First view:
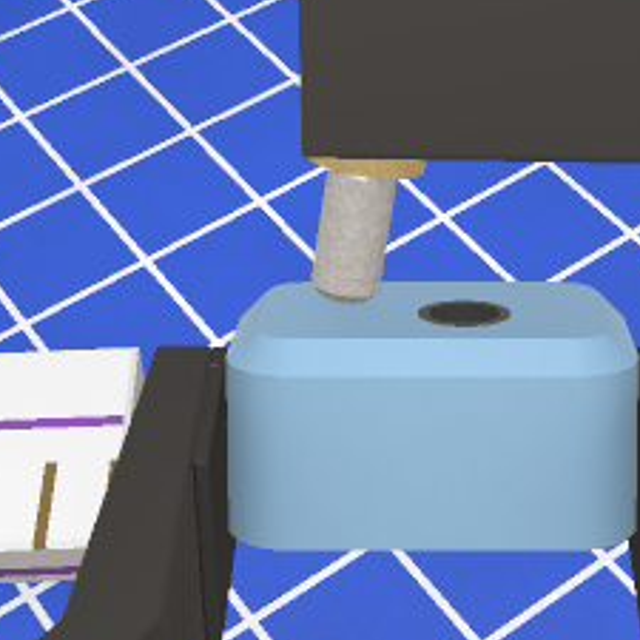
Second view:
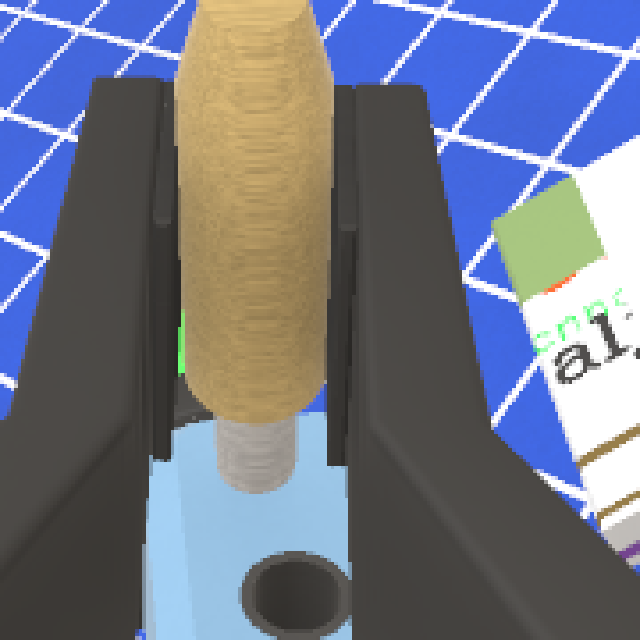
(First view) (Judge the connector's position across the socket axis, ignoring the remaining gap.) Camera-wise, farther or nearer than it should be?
Nearer

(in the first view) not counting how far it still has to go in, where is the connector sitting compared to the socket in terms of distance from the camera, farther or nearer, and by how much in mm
nearer, 2 mm

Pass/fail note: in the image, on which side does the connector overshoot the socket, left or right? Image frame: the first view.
Left

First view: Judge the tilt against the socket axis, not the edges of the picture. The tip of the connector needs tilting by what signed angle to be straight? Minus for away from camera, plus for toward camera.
+2.5°

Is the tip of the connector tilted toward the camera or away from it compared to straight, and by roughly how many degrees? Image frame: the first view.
Away from the camera, 2.5°

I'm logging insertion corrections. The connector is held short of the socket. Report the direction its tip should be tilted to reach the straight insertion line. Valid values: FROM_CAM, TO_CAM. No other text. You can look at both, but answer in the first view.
TO_CAM

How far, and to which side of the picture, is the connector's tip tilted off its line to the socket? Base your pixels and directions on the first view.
9.0° to the left
